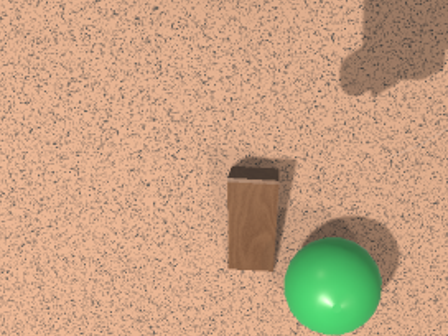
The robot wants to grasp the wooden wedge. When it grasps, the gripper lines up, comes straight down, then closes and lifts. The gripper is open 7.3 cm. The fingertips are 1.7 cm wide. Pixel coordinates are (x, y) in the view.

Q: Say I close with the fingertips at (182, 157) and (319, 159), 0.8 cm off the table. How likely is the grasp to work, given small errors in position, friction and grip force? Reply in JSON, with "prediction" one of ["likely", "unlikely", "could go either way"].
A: {"prediction": "could go either way"}
